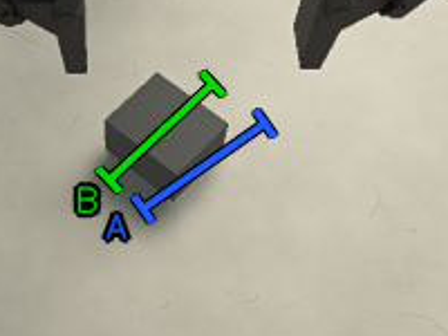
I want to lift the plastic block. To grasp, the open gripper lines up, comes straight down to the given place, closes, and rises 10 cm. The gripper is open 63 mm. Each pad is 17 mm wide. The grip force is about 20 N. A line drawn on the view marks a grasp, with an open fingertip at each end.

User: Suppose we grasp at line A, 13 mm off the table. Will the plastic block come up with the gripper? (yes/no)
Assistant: yes
